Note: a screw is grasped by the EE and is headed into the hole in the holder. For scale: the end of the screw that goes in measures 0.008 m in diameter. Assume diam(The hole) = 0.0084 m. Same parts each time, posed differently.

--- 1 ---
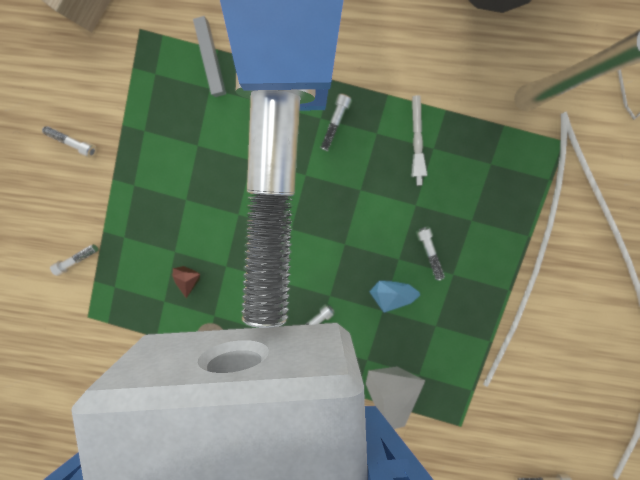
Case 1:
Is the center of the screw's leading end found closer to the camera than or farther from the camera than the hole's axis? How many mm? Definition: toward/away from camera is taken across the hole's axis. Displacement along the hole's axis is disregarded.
farther, 5.9 mm
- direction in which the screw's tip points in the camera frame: [-0.07, 0.99, 0.15]

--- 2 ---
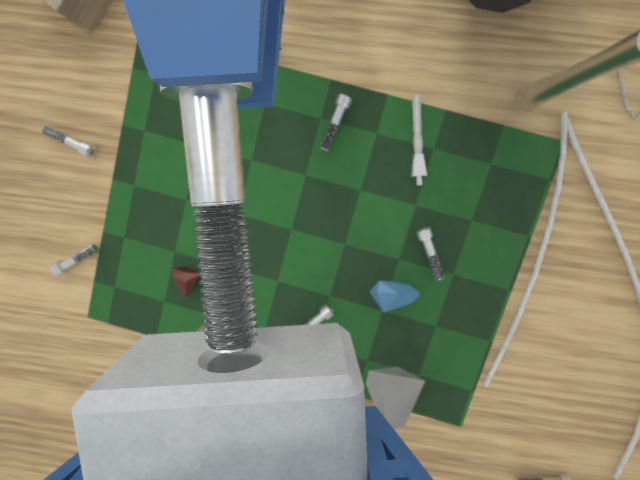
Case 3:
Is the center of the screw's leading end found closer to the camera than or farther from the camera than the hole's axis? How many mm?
0.0 mm
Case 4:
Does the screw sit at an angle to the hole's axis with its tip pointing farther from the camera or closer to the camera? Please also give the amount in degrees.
0°
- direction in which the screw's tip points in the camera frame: [0.06, 0.99, 0.15]

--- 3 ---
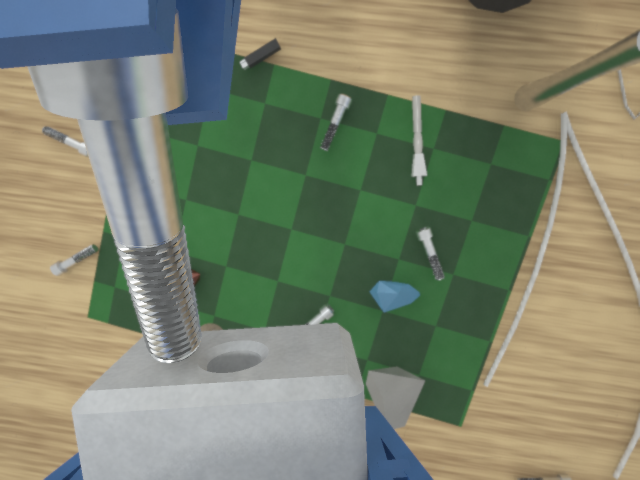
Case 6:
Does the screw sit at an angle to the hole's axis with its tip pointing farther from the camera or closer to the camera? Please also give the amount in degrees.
farther, 30°
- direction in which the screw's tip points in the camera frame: [-0.08, 0.79, 0.61]

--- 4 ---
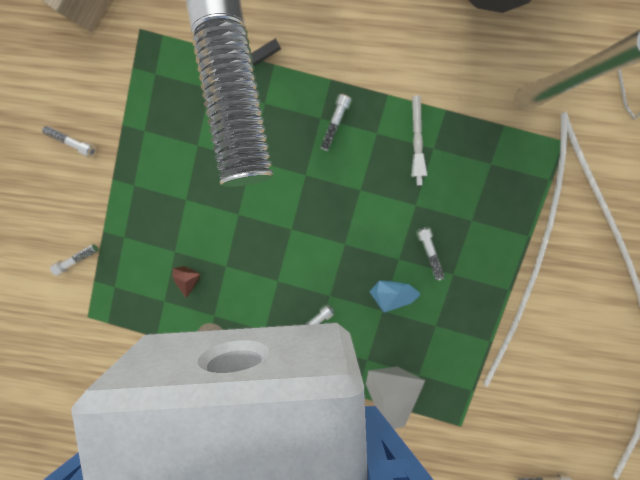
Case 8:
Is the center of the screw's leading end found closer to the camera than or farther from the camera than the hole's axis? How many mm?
closer, 1.1 mm
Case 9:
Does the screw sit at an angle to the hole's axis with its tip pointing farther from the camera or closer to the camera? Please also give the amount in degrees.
closer, 10°
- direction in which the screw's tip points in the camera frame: [0.18, 0.98, 0.01]

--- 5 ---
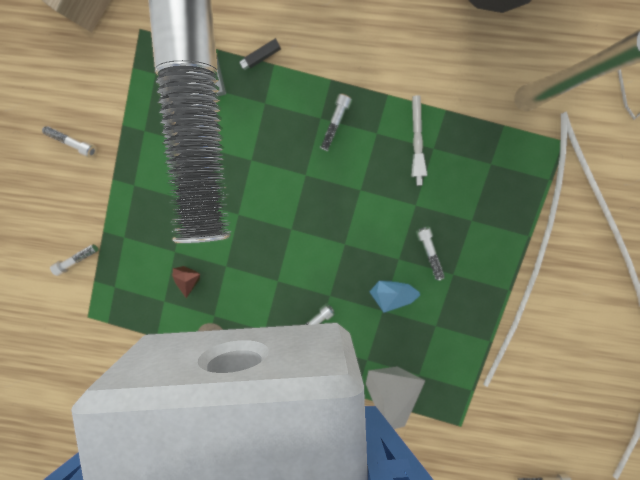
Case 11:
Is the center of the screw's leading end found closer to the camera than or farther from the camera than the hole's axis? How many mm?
closer, 3.5 mm
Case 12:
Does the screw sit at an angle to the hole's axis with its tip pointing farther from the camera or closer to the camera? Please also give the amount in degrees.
closer, 2°
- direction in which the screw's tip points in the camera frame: [0.06, 0.99, 0.11]

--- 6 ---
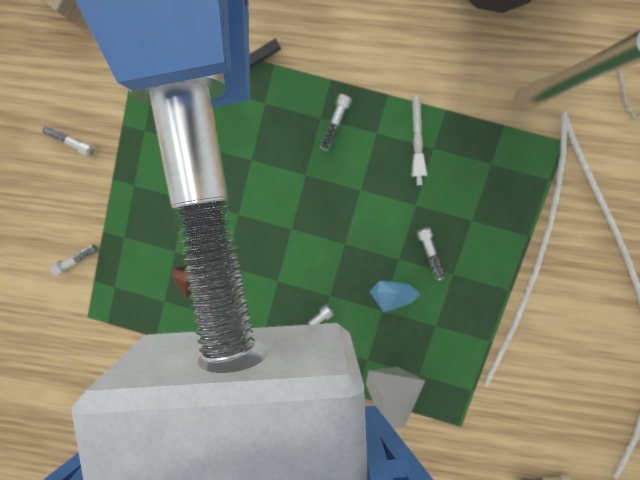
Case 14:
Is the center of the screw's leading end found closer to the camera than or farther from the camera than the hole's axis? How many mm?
closer, 3.4 mm
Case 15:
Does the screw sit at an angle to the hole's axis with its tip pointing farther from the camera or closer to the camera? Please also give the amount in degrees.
closer, 5°
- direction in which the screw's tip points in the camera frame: [0.16, 0.98, 0.09]

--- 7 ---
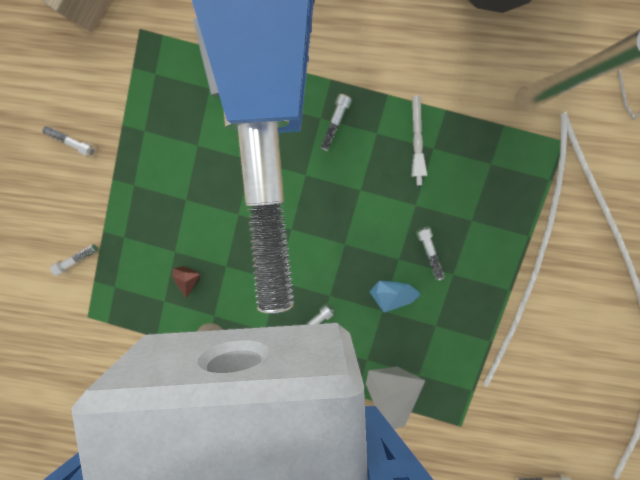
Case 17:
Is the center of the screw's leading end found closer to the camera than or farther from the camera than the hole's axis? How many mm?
farther, 19.7 mm
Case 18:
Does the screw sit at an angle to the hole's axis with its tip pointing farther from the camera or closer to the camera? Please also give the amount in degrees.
closer, 1°
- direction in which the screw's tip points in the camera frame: [0.08, 0.99, 0.14]

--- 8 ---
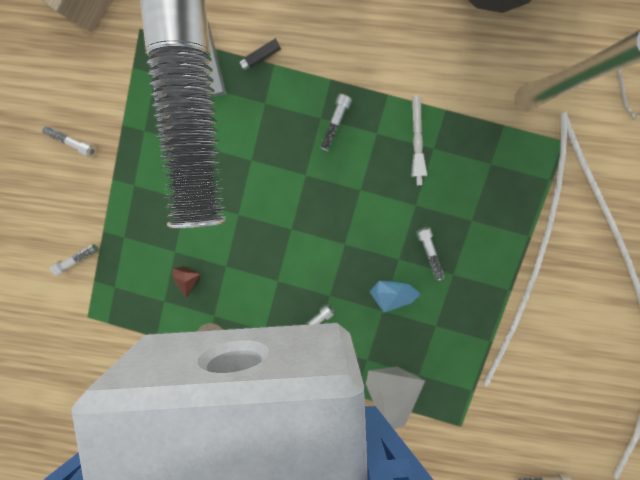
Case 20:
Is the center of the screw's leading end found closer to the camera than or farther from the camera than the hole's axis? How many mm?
closer, 3.3 mm
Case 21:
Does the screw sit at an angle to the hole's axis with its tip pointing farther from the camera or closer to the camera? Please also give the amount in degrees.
0°
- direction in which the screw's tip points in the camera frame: [0.06, 0.99, 0.15]
